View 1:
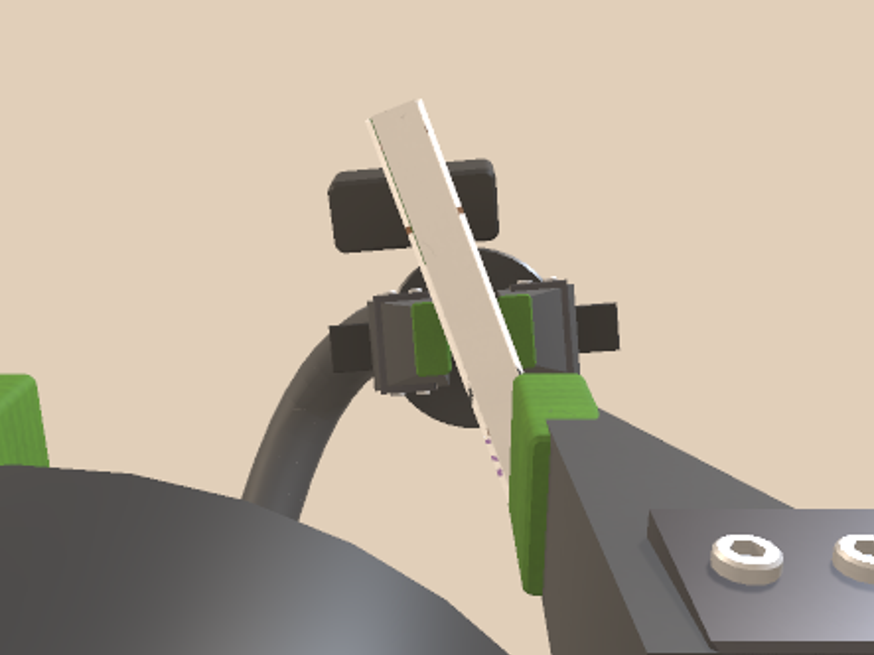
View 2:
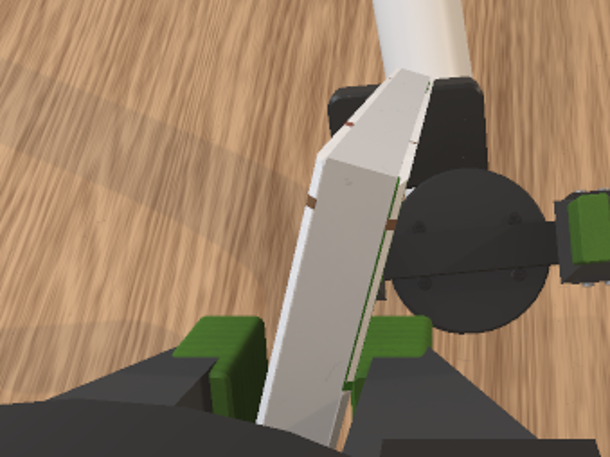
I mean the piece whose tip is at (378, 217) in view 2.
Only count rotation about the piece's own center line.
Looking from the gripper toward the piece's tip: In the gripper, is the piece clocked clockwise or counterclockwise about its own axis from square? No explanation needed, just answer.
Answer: Clockwise

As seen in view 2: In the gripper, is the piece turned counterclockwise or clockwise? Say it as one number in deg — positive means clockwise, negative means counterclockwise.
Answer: 16.1

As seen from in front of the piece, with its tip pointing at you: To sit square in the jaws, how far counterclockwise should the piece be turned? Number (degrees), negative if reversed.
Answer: -16.1

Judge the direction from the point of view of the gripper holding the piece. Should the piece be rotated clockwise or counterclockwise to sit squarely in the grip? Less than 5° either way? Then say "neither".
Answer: Counterclockwise
